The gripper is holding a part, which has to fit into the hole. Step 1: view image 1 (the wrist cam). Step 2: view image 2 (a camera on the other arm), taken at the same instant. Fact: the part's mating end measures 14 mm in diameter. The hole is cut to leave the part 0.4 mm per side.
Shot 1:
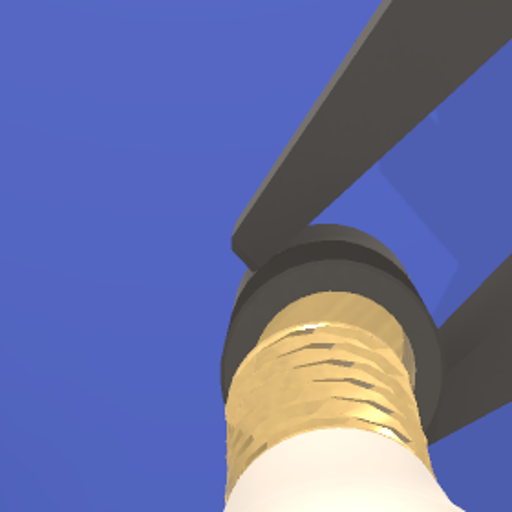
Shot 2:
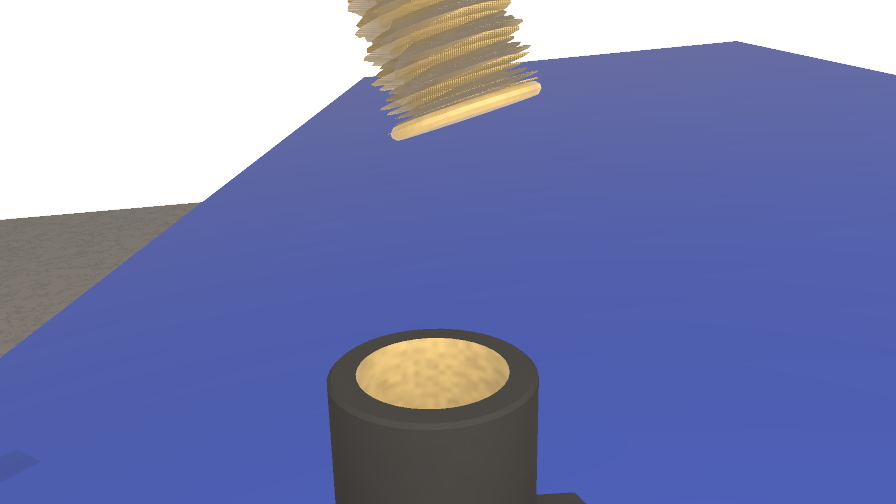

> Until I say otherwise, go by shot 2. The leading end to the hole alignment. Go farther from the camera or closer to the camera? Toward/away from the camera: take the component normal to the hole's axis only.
farther
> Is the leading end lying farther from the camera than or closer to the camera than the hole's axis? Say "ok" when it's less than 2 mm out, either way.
ok
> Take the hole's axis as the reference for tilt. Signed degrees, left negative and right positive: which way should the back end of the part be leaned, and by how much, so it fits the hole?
+17°
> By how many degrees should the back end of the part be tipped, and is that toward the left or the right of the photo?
17°, toward the right.
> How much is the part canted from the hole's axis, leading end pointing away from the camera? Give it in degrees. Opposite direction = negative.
-11
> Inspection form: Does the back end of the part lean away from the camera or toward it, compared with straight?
The back end leans 11° away from the camera.
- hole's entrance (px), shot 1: [333, 373]
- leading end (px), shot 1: [319, 400]
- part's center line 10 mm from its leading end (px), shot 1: [329, 484]
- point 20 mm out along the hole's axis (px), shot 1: [341, 429]
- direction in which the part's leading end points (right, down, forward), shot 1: [-0.10, -0.33, 0.94]
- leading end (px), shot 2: [467, 117]
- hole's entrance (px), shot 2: [432, 370]
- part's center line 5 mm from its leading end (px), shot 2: [449, 60]
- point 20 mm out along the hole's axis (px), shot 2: [427, 166]
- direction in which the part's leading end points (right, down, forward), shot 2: [0.31, 0.94, 0.13]
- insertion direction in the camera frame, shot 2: [0.02, 0.95, 0.32]
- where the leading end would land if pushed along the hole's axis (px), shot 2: [469, 373]
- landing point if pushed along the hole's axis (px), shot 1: [314, 338]
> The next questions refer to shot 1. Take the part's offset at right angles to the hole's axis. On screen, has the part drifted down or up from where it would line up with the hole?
Up
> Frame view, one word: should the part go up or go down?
down
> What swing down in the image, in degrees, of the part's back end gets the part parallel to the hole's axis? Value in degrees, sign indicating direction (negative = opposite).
-20
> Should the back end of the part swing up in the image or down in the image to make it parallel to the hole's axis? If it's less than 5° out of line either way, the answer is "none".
up
